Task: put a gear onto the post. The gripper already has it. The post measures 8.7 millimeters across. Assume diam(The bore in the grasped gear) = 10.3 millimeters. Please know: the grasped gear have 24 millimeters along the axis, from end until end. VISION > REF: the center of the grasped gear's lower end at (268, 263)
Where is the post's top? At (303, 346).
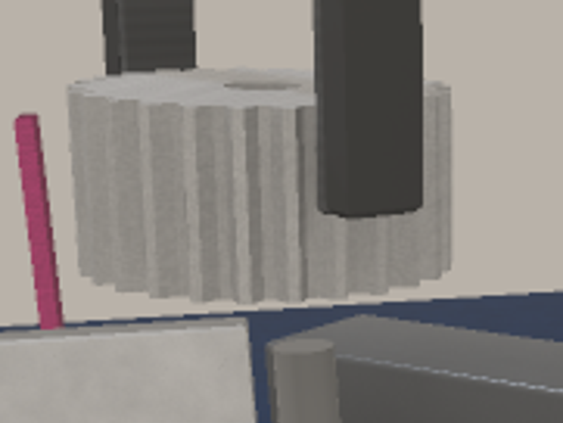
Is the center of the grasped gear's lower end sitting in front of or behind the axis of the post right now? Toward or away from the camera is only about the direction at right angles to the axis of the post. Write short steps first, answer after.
Lower end at (268, 263), post at (303, 346)
Gap along the axis ≈ 13.2 mm
Pushed straight on, it lands at (276, 357)
Its miss has a component of 9.5 px toward the viewer
Scale that way ≈ 1.67 px/mm
Offset = 9.5 / 1.67 = 5.7 mm
Final answer: In front
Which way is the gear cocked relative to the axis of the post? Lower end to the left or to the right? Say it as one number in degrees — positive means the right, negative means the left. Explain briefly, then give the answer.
Lower end at (268, 263)
20 mm back along its center line: (263, 115)
If it were straight, that would be at (255, 115)
The difference has a component of 7.8 px to the right
At about 7.61 px/mm, that's 7.8 / 7.61 = 1.0 mm
Its upper end leans asin(1.0 / 20) = 3° that way, so its lower end points to the left
Final answer: -3
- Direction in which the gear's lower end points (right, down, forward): [-0.02, 0.95, 0.31]
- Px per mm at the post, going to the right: 7.1
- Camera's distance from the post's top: 25.7 cm
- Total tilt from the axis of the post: 3°
